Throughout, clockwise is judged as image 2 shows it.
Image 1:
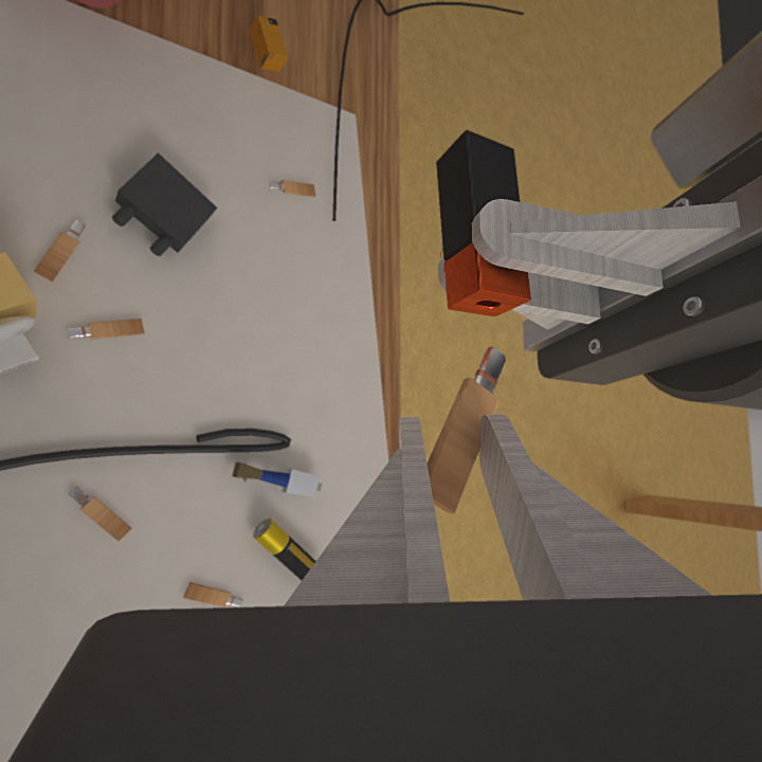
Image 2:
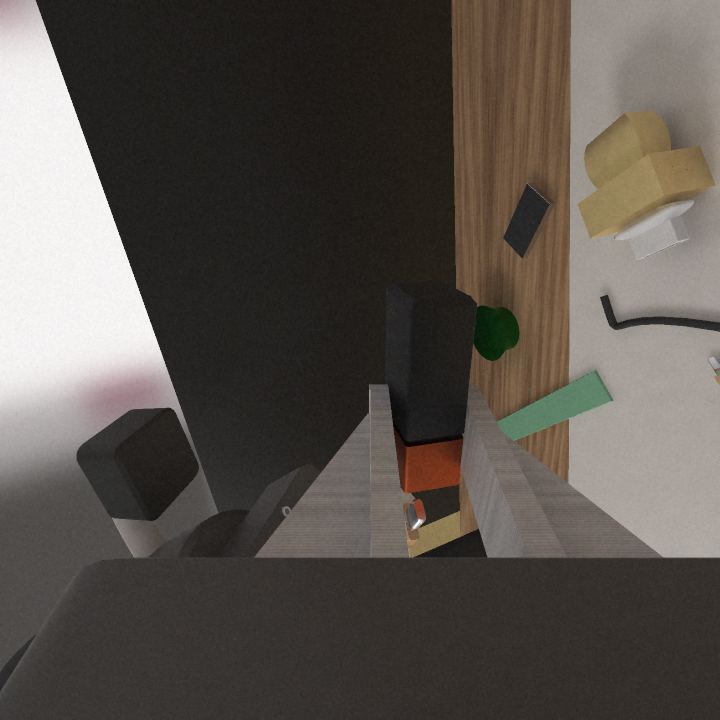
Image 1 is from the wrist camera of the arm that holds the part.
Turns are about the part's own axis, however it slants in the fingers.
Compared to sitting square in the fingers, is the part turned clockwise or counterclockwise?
counterclockwise
